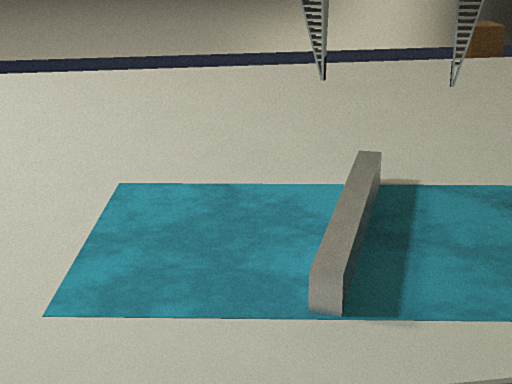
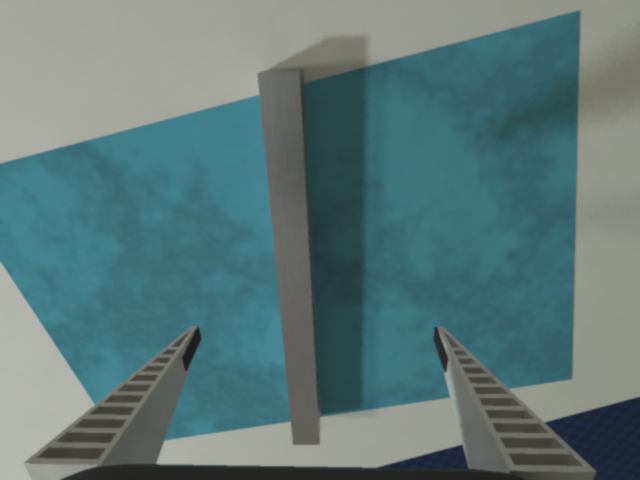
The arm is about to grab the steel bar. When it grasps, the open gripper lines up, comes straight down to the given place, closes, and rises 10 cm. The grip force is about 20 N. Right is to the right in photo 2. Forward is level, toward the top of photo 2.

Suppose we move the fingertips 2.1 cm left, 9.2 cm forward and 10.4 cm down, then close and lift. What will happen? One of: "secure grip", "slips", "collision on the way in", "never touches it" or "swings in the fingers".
swings in the fingers

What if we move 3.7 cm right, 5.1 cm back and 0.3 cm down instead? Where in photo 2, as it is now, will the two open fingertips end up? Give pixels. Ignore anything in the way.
(292, 416) and (498, 418)

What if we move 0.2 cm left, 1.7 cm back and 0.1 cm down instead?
(201, 361) and (423, 362)
